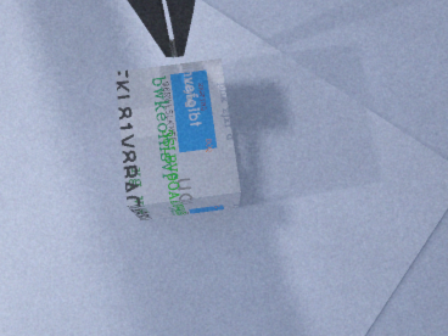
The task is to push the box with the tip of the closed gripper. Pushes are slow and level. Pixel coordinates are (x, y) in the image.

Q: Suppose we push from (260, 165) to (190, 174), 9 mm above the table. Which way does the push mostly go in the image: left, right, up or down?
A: left

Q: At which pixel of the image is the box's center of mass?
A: (179, 142)

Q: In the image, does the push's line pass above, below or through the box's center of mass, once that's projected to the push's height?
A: Below it

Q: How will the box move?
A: It slides, and turns clockwise by about 30° (seen from above).
